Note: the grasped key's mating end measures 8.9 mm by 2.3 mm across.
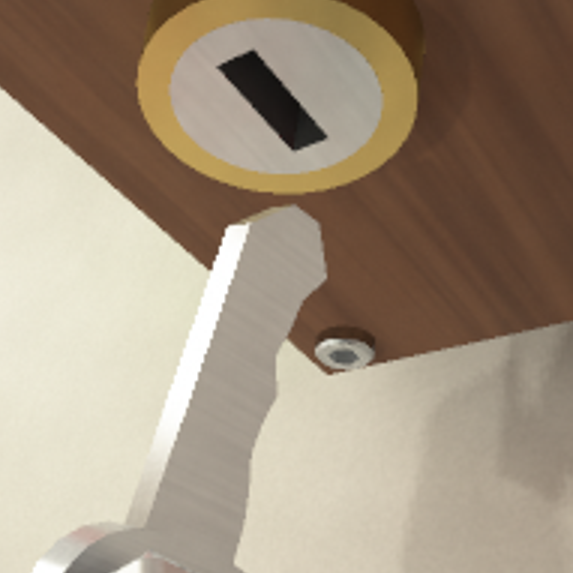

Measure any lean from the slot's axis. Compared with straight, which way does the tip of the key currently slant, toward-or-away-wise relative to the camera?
Toward the camera
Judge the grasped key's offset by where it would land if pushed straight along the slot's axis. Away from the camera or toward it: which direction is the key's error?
Away from the camera.
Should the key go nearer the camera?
Yes
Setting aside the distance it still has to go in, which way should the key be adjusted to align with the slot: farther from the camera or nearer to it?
Nearer
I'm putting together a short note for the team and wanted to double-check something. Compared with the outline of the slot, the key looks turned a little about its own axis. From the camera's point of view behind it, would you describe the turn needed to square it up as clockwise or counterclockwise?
Clockwise
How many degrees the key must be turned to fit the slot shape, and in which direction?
7° clockwise
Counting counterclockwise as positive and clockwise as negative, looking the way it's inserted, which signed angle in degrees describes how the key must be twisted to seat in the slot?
-7°
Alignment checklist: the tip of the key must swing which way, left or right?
left
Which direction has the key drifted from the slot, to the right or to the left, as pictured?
It has drifted to the right.
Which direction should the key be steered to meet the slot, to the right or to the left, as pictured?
It should be steered to the left.
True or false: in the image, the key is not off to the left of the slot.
True
